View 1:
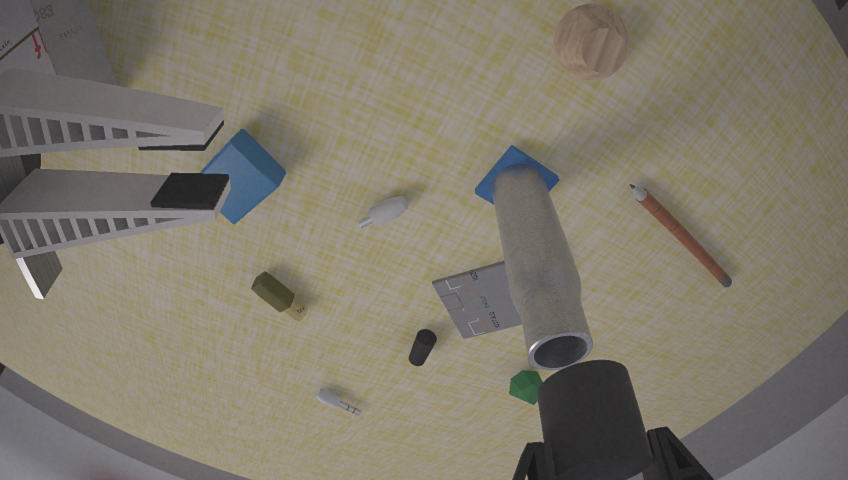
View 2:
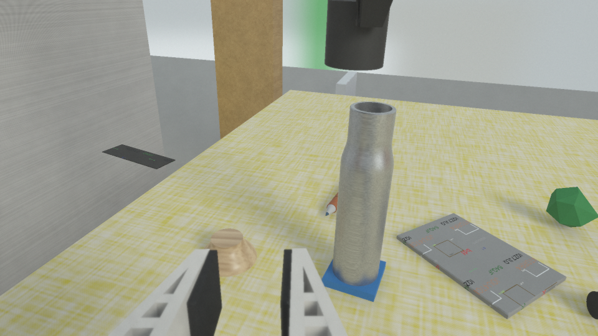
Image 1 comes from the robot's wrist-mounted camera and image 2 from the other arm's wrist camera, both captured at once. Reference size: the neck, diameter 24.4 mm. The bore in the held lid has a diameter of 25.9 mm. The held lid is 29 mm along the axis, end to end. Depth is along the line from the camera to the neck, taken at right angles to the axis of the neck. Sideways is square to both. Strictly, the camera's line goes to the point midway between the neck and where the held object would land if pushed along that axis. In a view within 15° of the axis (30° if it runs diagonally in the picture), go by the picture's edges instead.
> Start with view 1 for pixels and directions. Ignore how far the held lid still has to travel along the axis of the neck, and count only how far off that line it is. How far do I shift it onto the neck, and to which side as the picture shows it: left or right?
4.7 mm to the left
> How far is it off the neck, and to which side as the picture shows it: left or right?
4.7 mm to the right
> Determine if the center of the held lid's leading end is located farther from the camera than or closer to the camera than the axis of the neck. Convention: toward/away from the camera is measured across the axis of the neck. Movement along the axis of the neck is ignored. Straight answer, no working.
closer
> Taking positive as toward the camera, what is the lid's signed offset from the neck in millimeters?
+11.8 mm
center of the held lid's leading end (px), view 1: (583, 386)
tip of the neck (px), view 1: (560, 352)
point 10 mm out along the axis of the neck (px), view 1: (566, 375)
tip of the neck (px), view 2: (373, 107)
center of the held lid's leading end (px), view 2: (353, 65)
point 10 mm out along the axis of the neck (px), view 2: (375, 88)
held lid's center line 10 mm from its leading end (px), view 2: (355, 44)
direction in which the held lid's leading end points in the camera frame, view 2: [-0.02, 0.90, 0.43]
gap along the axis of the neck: 22.0 mm
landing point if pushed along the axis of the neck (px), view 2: (349, 107)
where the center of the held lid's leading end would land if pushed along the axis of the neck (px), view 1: (569, 330)
